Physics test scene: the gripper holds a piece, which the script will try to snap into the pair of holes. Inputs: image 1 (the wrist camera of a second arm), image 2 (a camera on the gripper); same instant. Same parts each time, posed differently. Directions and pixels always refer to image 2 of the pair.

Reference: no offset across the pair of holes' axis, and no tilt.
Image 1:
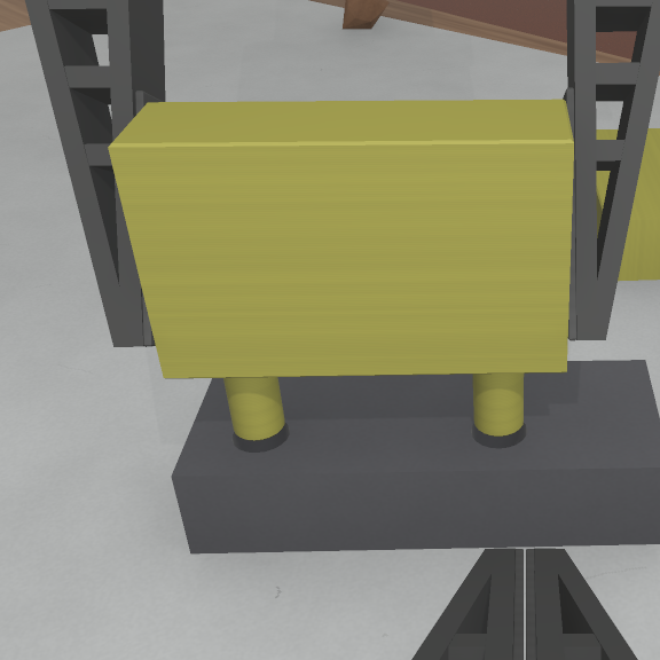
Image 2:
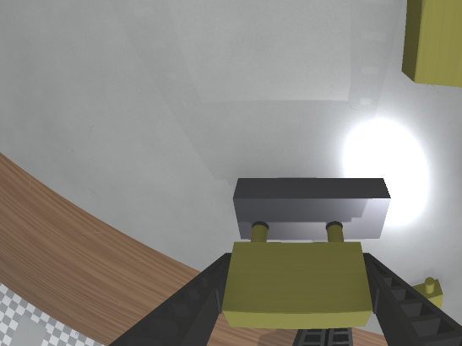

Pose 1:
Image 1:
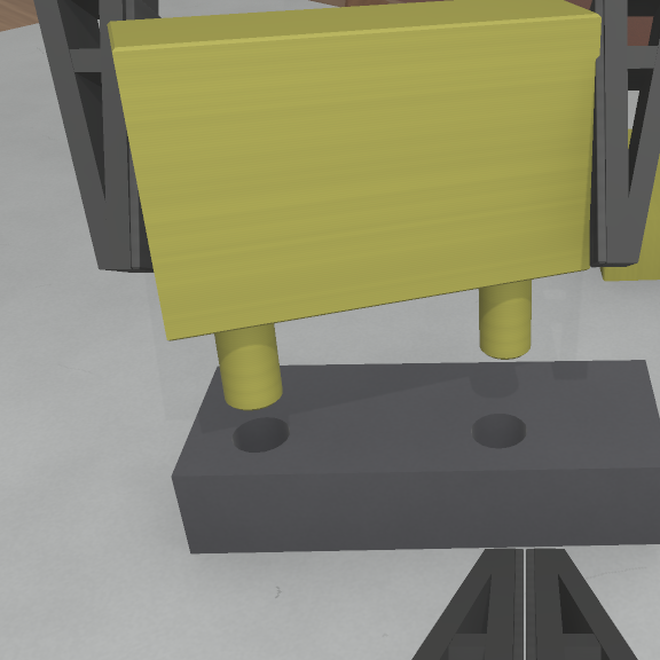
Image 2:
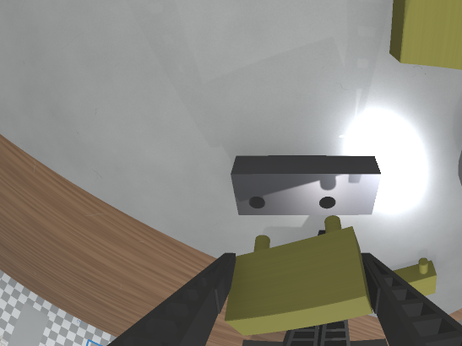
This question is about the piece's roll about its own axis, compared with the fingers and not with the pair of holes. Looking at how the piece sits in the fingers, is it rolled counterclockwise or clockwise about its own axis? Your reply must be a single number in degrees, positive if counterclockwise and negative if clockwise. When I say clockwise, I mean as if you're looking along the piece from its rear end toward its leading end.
21
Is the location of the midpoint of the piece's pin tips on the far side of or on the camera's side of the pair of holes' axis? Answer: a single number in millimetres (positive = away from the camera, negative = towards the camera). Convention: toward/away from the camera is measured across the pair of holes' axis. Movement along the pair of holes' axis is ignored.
5.2
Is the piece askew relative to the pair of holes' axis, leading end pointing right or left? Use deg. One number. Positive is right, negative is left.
0
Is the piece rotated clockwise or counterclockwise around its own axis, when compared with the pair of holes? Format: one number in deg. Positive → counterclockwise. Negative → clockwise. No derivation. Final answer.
21
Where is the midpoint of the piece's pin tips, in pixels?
(296, 230)
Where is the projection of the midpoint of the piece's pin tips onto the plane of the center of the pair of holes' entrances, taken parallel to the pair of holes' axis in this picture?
(296, 209)
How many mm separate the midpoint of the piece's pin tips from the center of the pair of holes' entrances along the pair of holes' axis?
16.0 mm
